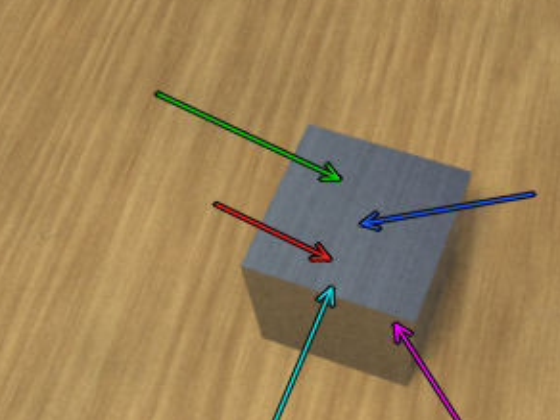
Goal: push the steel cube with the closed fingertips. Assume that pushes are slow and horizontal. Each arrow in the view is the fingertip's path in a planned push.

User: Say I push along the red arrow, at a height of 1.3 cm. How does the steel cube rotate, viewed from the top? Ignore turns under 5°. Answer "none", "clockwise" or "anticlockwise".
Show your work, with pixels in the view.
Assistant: The push goes from (215, 204) to (328, 258).
In the view, it goes mostly right.
The center of mass is at (359, 260). Projected to the push's height, it's at (360, 271).
The push's line passes through the center of mass.
Pushing right, through the center of mass, slides it with almost no turn.
Answer: none
